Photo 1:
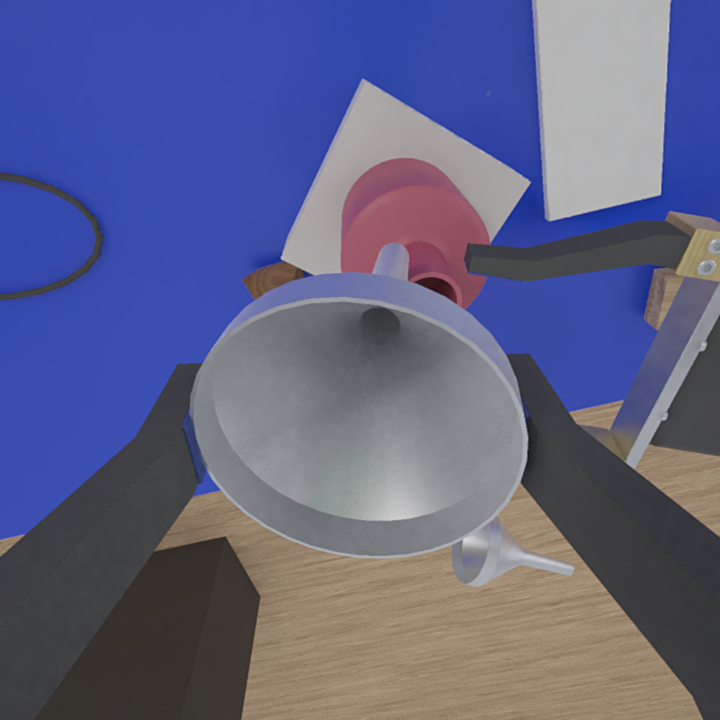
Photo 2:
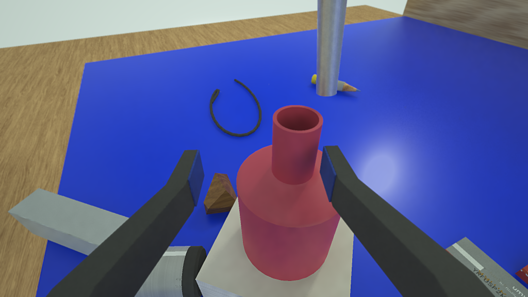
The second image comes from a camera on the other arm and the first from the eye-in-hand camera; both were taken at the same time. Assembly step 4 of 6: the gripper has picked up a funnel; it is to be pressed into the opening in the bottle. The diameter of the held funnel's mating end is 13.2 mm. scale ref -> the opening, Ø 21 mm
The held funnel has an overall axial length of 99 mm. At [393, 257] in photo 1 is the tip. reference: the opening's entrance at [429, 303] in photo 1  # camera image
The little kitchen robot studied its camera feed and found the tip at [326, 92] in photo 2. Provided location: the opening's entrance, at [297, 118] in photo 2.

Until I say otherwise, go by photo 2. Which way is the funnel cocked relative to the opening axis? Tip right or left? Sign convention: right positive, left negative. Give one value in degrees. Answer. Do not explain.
+6
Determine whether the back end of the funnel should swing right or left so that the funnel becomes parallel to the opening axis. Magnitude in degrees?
Right, 6°
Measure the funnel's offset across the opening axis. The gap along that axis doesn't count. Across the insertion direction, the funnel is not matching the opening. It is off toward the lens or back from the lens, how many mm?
Back from the lens, 20.7 mm.
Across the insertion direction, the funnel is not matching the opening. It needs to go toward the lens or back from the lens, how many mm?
Toward the lens, 20.7 mm.
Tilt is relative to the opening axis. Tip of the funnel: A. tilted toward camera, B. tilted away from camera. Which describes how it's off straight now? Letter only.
A
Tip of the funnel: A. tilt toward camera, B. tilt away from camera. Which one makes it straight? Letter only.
B
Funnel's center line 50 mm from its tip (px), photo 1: [378, 327]
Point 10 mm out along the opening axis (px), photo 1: [433, 314]
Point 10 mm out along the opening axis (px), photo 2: [299, 100]
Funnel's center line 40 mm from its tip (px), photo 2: [331, 7]
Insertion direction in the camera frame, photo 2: [0.00, 0.76, 0.65]
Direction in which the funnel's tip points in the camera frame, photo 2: [0.07, 0.84, 0.53]
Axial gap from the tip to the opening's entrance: 4.4 mm
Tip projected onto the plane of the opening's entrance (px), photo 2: [325, 100]
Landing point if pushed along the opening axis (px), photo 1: [392, 253]
